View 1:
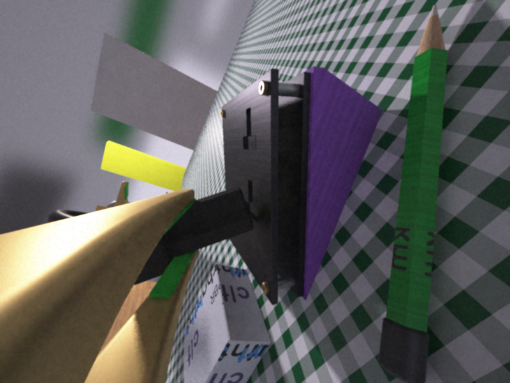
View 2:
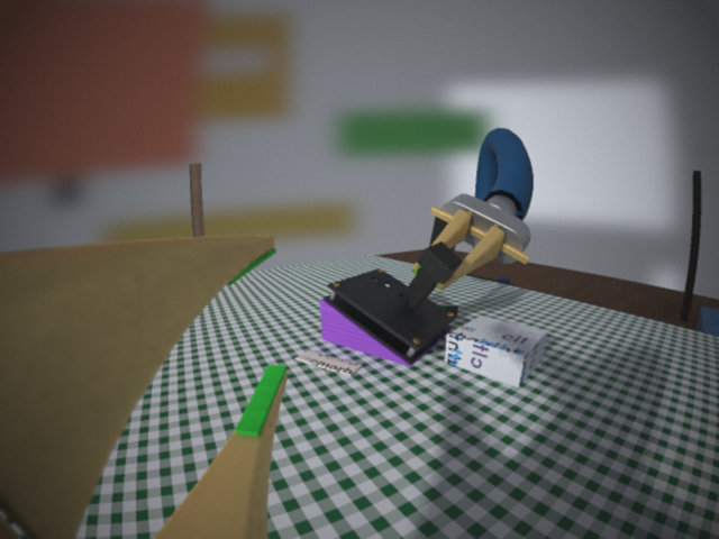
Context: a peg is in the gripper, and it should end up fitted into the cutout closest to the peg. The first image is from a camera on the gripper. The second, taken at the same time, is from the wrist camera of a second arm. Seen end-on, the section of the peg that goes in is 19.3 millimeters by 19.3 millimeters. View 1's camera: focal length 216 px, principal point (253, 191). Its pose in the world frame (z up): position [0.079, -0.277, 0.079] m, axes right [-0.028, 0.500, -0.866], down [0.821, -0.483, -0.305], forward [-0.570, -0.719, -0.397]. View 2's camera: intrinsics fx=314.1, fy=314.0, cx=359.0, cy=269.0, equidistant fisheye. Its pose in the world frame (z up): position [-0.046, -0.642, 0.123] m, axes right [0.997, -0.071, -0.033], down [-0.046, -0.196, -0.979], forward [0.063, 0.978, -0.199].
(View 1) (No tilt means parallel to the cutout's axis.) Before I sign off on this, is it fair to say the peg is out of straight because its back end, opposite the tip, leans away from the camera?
Yes
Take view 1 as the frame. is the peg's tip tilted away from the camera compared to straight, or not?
no
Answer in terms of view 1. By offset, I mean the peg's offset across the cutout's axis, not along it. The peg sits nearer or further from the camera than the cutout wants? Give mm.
Nearer, 2.8 mm.
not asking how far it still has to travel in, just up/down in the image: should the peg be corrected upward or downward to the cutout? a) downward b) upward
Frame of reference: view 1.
b
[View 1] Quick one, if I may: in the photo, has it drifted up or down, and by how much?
Down, 2.7 mm
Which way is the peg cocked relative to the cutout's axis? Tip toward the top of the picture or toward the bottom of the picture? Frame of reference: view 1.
up
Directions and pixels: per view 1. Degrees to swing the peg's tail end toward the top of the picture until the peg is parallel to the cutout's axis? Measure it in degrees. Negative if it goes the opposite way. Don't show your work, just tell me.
12.1
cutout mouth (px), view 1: (250, 198)
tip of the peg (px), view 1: (246, 204)
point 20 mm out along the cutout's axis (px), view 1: (212, 203)
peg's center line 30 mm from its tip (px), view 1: (188, 224)
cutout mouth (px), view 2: (408, 299)
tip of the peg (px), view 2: (413, 296)
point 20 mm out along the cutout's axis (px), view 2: (416, 282)
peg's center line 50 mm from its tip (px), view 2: (440, 261)
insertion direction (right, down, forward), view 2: [-0.28, 0.86, 0.42]
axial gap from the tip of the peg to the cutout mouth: 3.7 mm
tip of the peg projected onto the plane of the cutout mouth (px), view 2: (411, 300)
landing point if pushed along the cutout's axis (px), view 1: (252, 203)
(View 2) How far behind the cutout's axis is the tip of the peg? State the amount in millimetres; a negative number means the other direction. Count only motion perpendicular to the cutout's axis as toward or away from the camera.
2.6
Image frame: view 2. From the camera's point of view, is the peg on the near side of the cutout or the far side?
The far side.
